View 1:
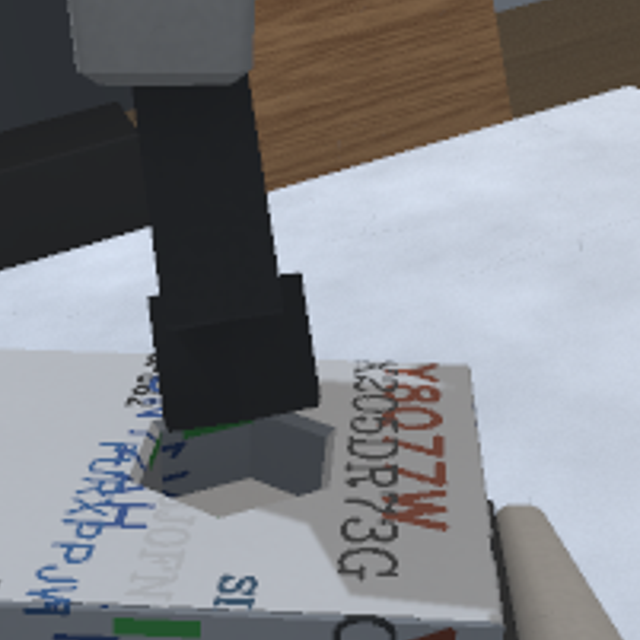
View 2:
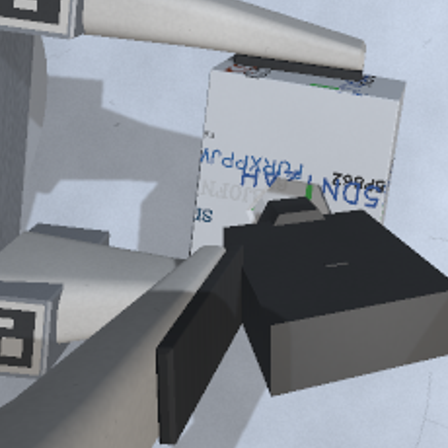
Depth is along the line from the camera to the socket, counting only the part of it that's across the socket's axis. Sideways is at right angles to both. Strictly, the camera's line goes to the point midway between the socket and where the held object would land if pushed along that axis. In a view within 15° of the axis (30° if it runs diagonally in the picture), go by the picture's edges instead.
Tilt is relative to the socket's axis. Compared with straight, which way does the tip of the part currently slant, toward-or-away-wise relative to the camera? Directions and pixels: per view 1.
Toward the camera
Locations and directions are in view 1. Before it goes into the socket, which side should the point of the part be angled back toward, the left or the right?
It should be angled back toward the left.
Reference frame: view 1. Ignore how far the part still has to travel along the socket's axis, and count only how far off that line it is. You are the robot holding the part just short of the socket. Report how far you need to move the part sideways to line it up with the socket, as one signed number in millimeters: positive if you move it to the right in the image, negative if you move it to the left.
-1 mm
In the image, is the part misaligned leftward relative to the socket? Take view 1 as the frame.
No
